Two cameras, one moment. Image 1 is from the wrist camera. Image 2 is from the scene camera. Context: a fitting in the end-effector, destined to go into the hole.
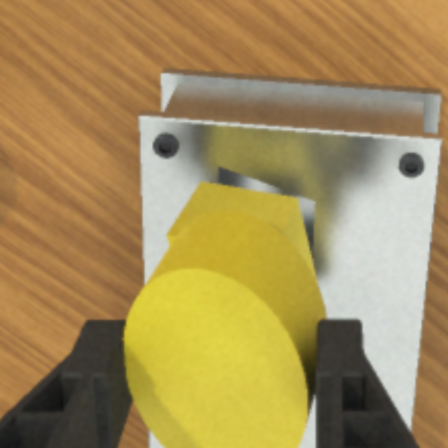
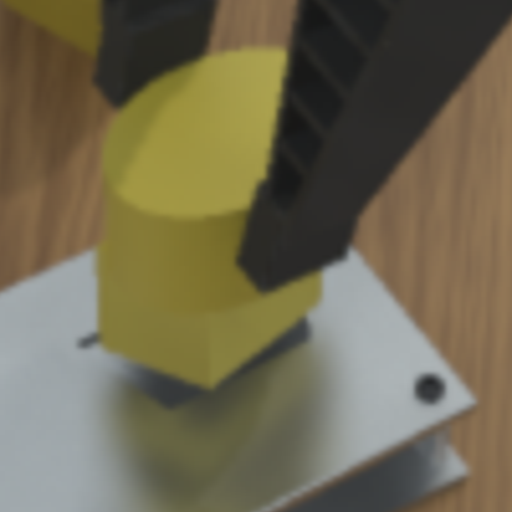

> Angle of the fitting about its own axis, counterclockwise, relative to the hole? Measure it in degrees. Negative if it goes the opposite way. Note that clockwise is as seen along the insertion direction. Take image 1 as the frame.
15
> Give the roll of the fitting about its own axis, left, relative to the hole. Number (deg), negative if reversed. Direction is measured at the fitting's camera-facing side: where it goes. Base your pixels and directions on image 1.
15
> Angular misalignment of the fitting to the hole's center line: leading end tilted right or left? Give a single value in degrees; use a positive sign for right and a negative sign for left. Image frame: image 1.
6
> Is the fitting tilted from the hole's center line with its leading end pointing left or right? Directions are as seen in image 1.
Right
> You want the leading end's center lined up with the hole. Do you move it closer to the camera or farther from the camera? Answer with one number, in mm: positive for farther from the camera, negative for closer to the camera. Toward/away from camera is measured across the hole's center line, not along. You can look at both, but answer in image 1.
2
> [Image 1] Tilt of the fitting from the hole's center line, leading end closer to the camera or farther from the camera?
Farther
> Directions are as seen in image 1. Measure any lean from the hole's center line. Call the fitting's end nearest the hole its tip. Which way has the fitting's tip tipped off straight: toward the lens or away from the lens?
Away from the lens, by 3°.
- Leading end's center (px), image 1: (269, 258)
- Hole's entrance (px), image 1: (264, 254)
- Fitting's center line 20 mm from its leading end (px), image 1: (245, 313)
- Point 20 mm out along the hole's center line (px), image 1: (250, 315)
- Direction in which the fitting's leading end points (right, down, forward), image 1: [0.14, -0.35, 0.93]
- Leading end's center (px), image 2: (224, 319)
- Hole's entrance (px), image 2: (211, 332)
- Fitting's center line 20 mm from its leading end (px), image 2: (225, 229)
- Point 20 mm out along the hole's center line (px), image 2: (208, 255)
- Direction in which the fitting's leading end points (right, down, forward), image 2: [-0.01, 0.65, 0.76]
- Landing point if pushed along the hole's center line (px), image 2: (224, 333)
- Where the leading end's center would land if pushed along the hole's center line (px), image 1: (271, 247)
